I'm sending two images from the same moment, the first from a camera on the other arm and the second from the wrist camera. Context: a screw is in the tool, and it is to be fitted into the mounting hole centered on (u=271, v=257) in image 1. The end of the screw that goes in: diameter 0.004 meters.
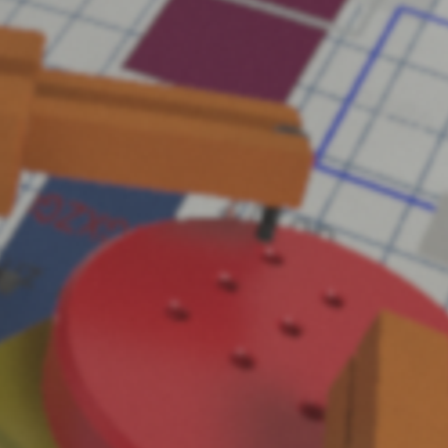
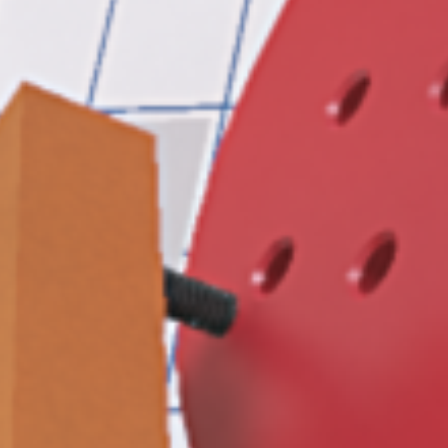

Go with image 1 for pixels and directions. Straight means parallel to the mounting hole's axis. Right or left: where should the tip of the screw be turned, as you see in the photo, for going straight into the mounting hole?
left
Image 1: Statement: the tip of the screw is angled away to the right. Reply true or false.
true
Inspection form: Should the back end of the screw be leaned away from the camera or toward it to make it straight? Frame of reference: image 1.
The back end should be leaned 4° toward the camera.
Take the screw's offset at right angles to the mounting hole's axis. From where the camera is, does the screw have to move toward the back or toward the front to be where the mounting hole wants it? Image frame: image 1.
front
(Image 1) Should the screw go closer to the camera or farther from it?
Closer
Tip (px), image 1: [264, 239]
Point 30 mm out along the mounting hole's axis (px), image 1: [323, 126]
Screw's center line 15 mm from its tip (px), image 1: [281, 171]
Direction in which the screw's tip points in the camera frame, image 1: [-0.28, 0.79, 0.54]
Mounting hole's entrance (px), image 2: [272, 267]
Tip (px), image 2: [226, 316]
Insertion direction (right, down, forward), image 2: [0.83, 0.45, 0.32]
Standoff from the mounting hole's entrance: 0 mm
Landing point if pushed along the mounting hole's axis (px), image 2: [230, 318]
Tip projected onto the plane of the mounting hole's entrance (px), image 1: [263, 240]
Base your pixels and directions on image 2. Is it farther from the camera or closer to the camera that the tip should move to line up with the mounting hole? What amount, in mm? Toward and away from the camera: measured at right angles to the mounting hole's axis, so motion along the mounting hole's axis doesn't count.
2 mm closer
